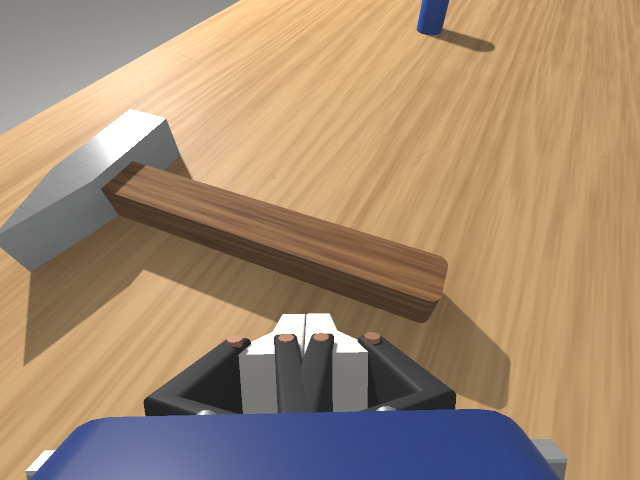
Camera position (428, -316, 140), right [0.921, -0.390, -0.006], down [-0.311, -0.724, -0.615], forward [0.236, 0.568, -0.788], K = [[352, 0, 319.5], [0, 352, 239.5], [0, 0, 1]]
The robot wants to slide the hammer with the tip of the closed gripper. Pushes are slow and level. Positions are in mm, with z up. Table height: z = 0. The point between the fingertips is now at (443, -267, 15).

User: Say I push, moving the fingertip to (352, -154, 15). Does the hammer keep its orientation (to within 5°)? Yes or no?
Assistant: No

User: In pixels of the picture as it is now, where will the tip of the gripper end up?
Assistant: (48, 204)

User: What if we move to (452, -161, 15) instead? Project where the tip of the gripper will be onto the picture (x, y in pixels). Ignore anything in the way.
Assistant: (249, 161)

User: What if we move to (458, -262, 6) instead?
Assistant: (337, 323)

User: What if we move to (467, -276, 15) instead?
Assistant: (374, 336)
